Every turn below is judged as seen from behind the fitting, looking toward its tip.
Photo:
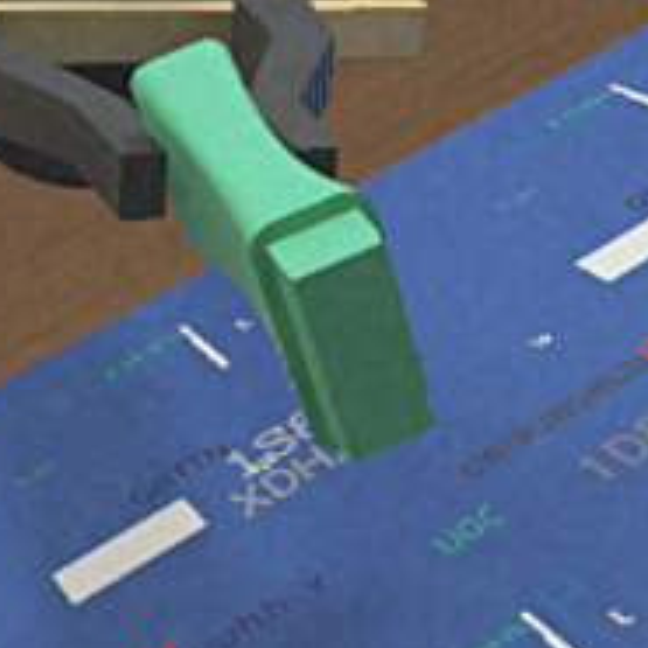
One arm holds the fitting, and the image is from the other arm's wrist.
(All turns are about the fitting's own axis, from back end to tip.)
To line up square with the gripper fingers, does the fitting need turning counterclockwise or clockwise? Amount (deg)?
22° counterclockwise
